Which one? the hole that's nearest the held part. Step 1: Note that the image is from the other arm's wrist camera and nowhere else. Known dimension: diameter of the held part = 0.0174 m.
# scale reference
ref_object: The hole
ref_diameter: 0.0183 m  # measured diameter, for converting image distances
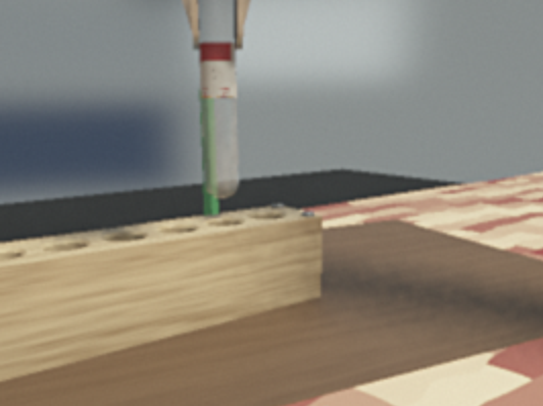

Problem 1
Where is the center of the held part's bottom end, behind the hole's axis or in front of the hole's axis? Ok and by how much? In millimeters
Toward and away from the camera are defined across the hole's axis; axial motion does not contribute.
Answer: Unclear from this view: somewhere between 2 mm behind and 23 mm behind. I'd look again from closer, or from another side.
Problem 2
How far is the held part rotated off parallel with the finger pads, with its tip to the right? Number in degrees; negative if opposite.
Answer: 0
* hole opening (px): (224, 221)
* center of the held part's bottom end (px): (222, 197)
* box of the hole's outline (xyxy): [206, 218, 242, 225]
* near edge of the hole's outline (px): (224, 225)
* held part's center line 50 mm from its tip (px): (218, 95)
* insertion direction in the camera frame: [0.01, 0.96, 0.30]
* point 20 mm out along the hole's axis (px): (223, 182)
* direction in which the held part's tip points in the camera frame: [0.01, 0.96, 0.30]
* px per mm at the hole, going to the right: 2.0
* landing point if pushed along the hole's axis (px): (222, 218)
